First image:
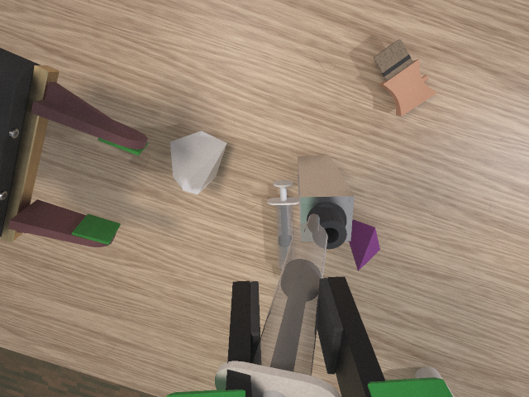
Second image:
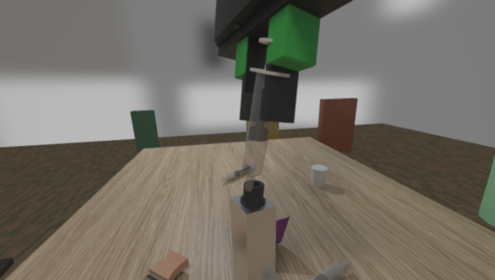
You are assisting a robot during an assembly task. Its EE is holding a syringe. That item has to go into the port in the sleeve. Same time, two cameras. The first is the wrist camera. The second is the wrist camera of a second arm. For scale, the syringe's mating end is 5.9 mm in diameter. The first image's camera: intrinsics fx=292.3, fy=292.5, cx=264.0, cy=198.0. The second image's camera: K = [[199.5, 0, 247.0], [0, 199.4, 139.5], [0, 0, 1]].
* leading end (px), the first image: (314, 218)
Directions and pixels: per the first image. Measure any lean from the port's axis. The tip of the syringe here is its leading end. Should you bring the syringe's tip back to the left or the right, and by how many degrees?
The left, 9°
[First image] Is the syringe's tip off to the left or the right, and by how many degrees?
The right, 9°
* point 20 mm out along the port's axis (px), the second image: (256, 158)
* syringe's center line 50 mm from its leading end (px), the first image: (296, 300)
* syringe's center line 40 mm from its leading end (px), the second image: (258, 135)
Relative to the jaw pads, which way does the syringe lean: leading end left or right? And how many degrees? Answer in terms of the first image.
right, 17 degrees
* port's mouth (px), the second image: (254, 183)
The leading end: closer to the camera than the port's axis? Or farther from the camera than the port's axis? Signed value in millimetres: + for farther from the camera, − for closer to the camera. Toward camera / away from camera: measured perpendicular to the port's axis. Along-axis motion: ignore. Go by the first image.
-10.1
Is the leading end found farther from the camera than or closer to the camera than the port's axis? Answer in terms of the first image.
closer
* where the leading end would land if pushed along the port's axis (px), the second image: (248, 190)
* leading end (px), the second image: (248, 189)
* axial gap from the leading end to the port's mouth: 0.5 mm
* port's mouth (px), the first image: (329, 235)
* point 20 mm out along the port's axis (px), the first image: (335, 263)
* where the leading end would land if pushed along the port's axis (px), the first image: (314, 218)
